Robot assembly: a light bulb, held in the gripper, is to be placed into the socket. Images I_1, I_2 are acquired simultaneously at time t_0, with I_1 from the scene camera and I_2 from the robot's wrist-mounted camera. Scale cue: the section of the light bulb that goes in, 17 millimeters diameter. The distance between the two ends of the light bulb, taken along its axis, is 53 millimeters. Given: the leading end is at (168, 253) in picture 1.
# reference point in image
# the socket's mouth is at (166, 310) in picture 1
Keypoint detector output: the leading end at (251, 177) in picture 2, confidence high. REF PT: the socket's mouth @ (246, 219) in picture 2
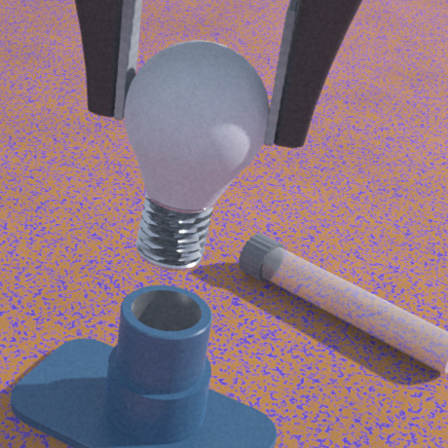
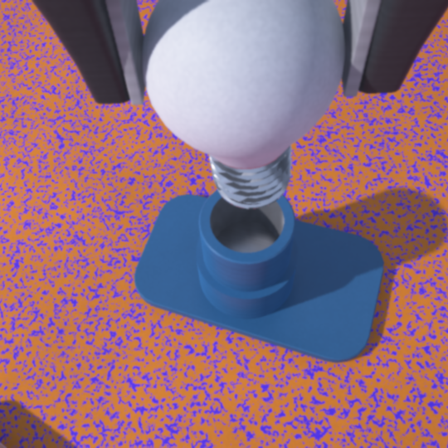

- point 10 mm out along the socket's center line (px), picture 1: (170, 277)
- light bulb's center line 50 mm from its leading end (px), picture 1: (207, 58)
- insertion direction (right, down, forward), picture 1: [-0.08, 0.86, 0.51]
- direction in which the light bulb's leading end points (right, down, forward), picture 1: [-0.15, 0.86, 0.49]
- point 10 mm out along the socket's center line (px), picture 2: (246, 198)
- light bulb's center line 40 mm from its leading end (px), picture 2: (239, 45)
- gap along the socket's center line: 1.75 cm
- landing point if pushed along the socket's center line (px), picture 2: (250, 216)
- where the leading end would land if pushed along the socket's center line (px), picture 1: (161, 311)
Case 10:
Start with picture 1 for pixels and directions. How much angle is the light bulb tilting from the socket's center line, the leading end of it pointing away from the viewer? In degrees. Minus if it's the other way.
-1
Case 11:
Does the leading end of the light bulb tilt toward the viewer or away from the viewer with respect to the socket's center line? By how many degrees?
toward, 1 degree
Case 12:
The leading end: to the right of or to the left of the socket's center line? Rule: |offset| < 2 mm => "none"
none
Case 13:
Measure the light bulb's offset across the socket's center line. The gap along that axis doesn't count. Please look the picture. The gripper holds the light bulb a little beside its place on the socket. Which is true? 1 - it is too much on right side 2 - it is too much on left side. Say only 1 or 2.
2
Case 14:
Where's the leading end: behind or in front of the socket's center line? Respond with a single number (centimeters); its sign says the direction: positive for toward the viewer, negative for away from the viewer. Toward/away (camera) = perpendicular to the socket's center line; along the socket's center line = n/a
0.08
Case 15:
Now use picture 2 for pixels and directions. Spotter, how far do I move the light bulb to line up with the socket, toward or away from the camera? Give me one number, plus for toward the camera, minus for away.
+1.0 mm
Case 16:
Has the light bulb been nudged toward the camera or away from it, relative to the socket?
Away from it
